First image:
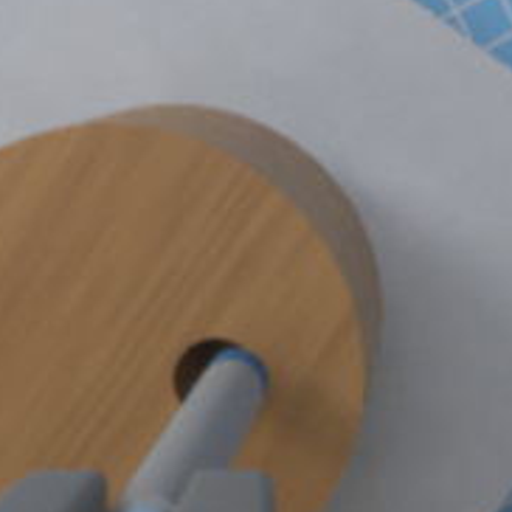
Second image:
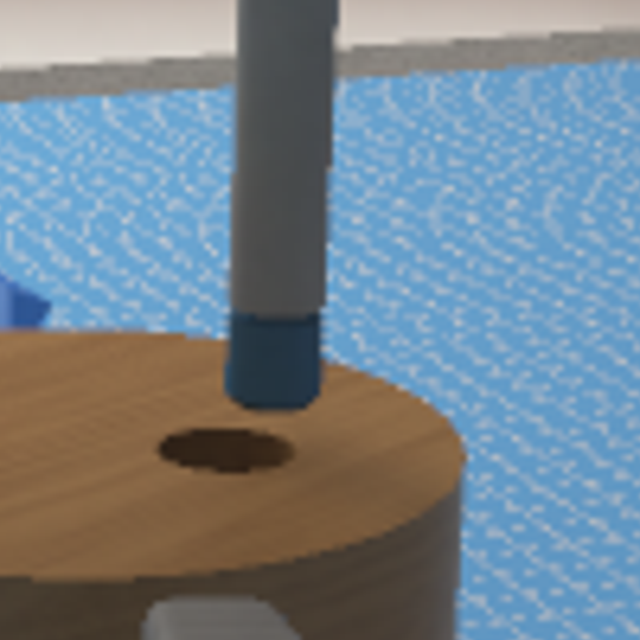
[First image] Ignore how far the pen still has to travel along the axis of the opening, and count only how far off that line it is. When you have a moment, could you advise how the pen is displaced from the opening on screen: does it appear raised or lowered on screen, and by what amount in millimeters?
Raised, 1.5 mm
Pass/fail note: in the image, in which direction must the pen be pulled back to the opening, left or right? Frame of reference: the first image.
Left
